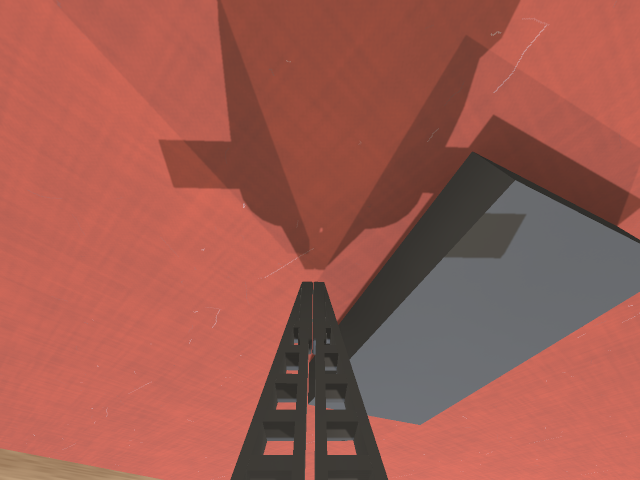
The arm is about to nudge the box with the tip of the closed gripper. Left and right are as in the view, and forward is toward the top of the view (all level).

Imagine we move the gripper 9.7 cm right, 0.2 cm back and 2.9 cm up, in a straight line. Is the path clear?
No
